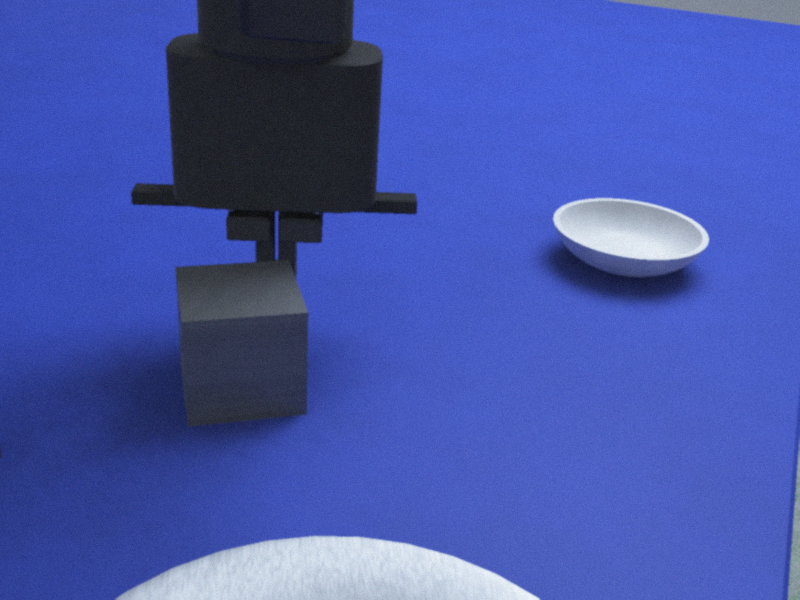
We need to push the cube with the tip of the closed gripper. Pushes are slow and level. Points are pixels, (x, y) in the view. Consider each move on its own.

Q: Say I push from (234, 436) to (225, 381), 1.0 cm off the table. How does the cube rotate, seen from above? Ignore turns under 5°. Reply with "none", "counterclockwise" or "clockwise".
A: clockwise

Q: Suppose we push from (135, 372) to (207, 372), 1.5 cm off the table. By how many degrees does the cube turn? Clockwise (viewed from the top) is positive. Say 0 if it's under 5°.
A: -7

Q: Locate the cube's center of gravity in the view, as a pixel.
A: (240, 340)

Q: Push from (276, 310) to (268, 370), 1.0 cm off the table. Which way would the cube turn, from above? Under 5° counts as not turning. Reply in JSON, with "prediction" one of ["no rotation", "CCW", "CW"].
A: {"prediction": "CW"}

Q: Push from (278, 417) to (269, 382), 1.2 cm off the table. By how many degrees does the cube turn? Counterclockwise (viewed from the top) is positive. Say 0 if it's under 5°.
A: 6

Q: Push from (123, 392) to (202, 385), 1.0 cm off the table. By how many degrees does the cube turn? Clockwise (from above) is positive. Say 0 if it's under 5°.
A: -7

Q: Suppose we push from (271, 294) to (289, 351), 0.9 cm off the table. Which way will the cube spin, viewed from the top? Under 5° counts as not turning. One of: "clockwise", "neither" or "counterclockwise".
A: clockwise

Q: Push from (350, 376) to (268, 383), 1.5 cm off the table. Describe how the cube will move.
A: It slides, and turns clockwise by about 30° (seen from above).

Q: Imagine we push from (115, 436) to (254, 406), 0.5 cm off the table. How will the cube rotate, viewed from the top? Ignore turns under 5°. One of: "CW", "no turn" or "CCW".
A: CCW

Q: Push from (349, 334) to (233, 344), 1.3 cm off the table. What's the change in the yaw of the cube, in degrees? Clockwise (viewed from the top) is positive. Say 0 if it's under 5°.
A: -30
